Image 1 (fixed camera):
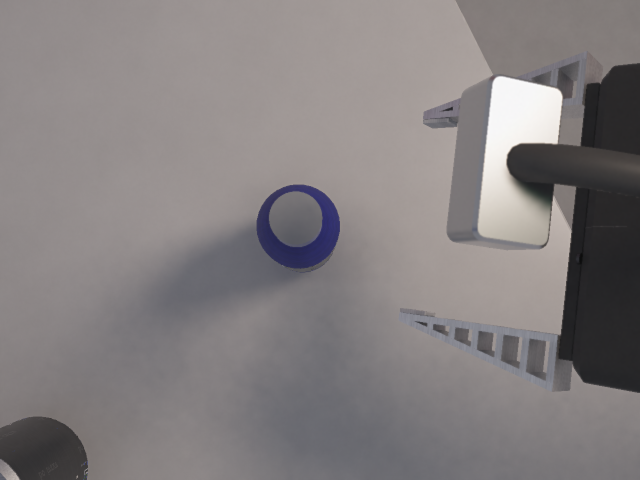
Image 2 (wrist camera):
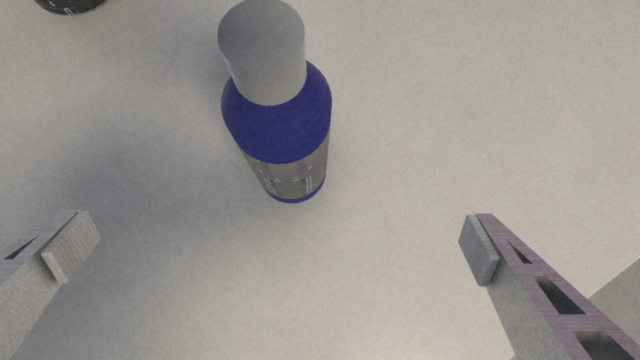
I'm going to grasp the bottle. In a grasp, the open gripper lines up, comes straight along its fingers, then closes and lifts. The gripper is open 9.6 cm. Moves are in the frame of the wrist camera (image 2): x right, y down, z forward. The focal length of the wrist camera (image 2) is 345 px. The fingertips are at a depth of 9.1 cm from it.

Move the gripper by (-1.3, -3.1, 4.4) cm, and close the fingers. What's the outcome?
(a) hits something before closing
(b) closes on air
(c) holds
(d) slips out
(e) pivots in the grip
b
